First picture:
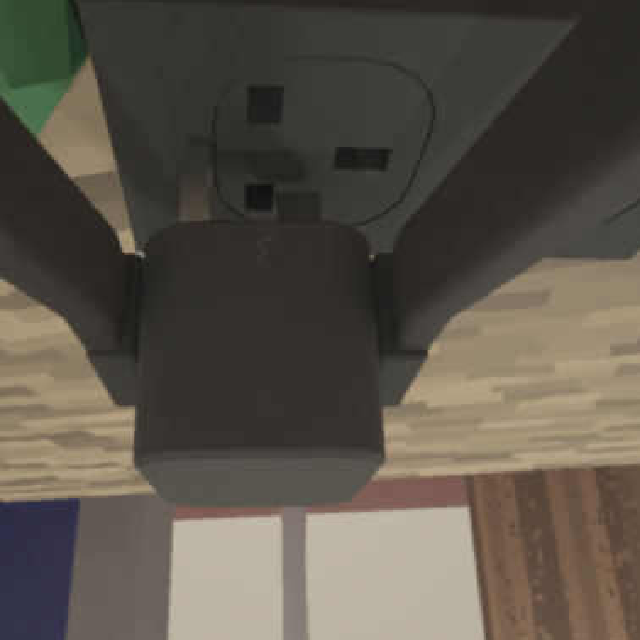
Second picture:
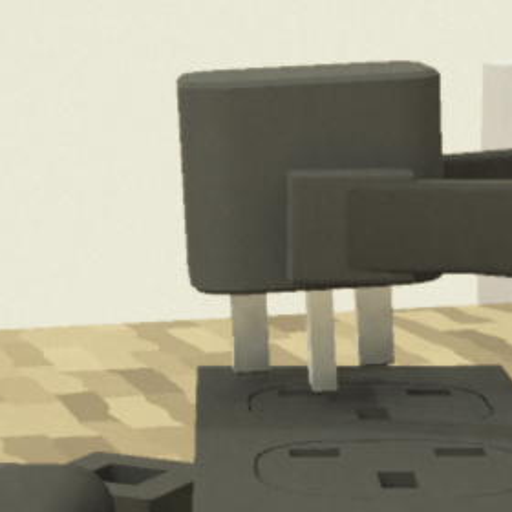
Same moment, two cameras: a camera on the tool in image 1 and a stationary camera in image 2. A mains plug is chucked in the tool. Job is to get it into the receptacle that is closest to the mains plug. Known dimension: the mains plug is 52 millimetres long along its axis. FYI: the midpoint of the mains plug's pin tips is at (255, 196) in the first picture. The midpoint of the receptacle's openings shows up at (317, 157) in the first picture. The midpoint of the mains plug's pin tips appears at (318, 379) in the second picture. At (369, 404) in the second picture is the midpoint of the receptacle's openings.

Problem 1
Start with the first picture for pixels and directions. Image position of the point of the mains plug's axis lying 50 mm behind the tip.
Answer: (259, 471)

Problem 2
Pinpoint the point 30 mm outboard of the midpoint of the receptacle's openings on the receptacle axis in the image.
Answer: (324, 313)

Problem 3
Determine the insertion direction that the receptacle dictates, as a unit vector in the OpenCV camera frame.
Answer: [0.00, -0.93, 0.37]

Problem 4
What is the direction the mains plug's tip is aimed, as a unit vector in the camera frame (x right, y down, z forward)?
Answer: [-0.01, -0.95, 0.32]

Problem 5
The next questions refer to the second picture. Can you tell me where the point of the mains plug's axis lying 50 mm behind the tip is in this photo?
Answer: (305, 86)

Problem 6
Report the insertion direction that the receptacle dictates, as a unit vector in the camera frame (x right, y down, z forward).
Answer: [0.00, 0.97, 0.22]

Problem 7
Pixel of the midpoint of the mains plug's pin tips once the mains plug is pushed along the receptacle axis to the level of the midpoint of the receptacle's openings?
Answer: (318, 391)

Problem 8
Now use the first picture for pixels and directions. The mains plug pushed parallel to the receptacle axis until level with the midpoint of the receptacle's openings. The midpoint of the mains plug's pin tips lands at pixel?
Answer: (255, 186)

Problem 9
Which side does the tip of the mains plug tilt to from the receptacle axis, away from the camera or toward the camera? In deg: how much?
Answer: toward, 3.1°

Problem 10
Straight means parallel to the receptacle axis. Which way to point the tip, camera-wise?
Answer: Away from the camera.

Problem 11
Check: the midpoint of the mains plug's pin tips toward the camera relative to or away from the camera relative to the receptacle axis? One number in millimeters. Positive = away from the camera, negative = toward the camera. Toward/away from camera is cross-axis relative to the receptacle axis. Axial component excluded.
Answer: 6.9

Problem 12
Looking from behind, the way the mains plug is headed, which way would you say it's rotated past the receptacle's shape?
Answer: Counterclockwise.

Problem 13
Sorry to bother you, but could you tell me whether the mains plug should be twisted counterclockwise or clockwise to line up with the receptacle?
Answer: Clockwise

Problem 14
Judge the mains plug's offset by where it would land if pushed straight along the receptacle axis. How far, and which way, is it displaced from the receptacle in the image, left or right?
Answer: 11.0 mm left

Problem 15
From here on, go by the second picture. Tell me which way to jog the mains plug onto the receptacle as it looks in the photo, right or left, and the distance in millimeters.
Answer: Right, 8.6 millimeters

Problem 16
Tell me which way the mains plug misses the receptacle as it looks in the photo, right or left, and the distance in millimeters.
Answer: Left, 8.6 millimeters
